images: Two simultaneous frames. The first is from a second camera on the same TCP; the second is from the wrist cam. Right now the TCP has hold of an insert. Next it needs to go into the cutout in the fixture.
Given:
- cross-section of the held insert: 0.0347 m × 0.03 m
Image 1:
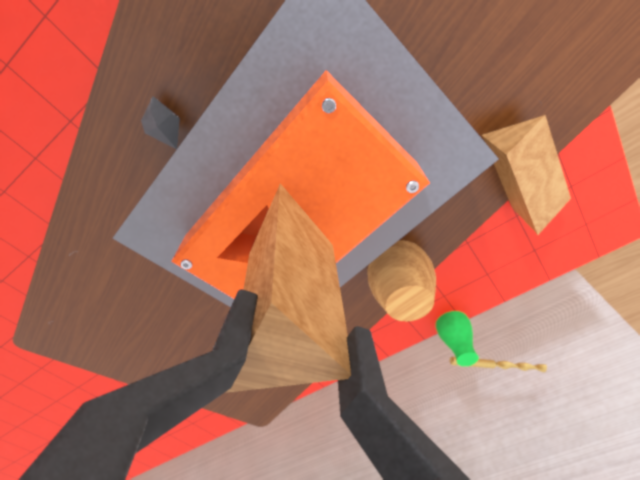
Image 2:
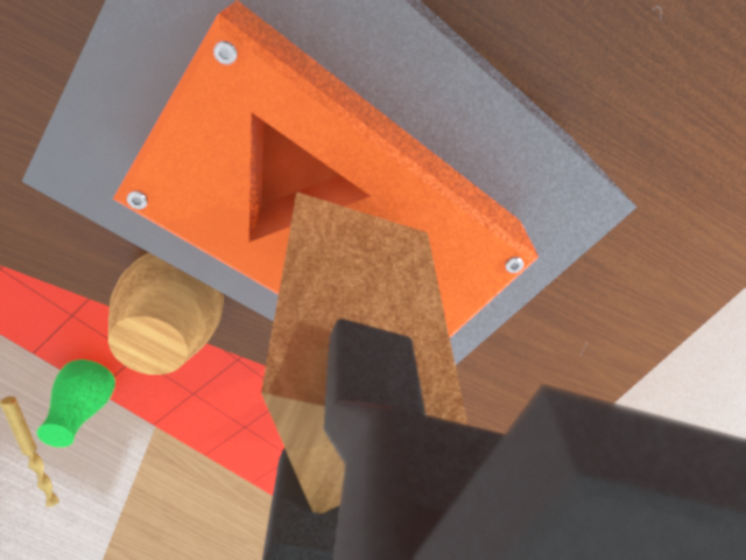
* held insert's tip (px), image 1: (287, 229)
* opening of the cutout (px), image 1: (260, 246)
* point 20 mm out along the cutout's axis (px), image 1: (254, 274)
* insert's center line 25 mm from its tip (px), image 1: (286, 267)
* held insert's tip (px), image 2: (351, 244)
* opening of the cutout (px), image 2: (290, 186)
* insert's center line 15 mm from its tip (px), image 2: (350, 279)
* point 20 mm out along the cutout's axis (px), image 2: (281, 223)
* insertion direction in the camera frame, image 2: [-0.02, -0.55, 0.83]
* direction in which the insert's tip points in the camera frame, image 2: [-0.03, -0.59, 0.81]
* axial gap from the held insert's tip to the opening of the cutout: 9.4 mm
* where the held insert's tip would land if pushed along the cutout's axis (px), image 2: (351, 227)
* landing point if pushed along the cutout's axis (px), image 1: (289, 217)

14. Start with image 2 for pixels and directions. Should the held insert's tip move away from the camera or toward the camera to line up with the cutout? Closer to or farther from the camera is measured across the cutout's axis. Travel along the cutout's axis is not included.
toward

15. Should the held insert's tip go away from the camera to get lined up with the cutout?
no

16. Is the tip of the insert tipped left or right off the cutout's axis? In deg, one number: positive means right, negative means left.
-1

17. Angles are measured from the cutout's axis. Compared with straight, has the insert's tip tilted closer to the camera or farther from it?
Closer to the camera.

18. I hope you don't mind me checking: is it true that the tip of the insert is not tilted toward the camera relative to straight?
No

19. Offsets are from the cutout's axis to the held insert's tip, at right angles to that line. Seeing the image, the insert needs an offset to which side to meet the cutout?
The left

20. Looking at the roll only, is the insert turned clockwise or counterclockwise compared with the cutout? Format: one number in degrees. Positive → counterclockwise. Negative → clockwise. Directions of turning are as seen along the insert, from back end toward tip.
18
